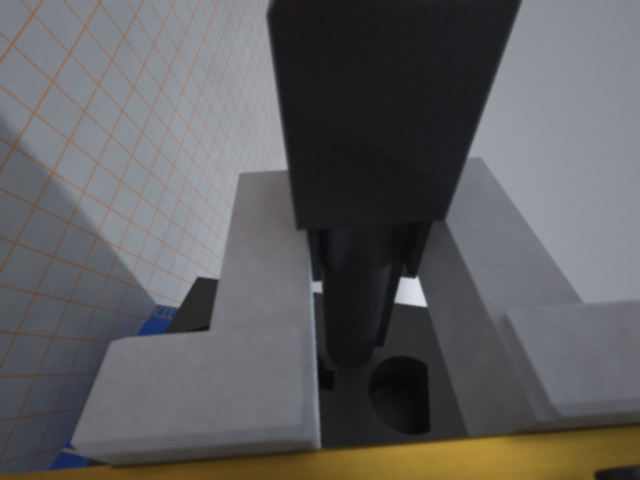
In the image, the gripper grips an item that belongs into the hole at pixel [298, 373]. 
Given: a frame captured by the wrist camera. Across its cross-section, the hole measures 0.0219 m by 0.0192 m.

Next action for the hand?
Swing the item's tail end 3° away from the camera, pivoting on its tip. Twist it 14° clockwise, as seen from its tail end. Shift the item 18.4 mm left and 6.0 mm towards the camera. Then guide it straight in.
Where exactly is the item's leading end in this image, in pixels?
(350, 343)
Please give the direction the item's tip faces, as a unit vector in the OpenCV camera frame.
[0.03, 0.66, 0.75]
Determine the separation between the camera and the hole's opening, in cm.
11.8 cm
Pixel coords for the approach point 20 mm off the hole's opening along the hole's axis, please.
(292, 345)
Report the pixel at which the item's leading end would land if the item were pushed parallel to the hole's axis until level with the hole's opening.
(349, 352)
